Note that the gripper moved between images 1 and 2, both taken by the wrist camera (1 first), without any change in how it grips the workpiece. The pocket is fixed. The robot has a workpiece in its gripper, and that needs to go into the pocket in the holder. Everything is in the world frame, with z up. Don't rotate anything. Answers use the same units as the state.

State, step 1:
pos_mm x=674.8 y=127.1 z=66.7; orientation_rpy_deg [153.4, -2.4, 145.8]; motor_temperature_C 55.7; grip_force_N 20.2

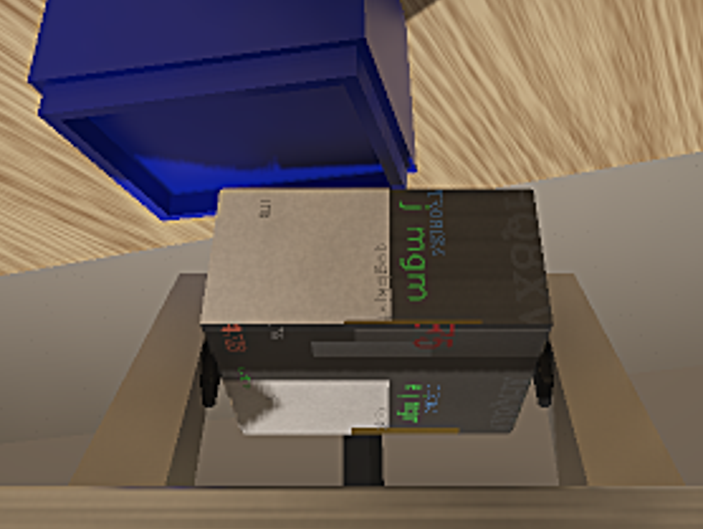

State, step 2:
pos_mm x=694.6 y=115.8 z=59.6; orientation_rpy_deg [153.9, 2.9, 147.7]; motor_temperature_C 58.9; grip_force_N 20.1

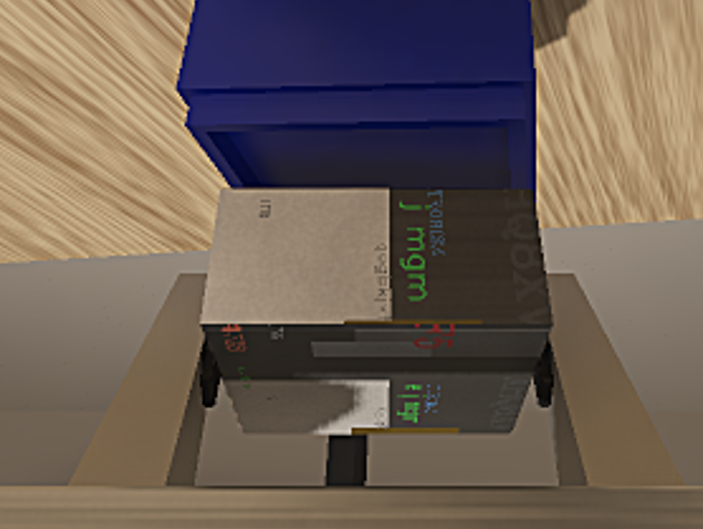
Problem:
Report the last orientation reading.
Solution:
[153.9, 2.9, 147.7]
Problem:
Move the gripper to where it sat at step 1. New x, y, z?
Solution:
x=674.8 y=127.1 z=66.7
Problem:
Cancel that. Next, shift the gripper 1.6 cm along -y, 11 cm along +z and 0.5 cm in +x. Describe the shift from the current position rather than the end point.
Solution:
x=5.0 y=-16.0 z=110.0
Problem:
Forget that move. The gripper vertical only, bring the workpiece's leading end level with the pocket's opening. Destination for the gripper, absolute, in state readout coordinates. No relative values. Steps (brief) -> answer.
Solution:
Now at x=694.6 y=115.8 z=59.6
Move by x=0.0 y=0.0 z=-11.4
x: 694.6 + 0.0 = 694.6
y: 115.8 + 0.0 = 115.8
z: 59.6 - 11.4 = 48.2
Answer: x=694.6 y=115.8 z=48.2
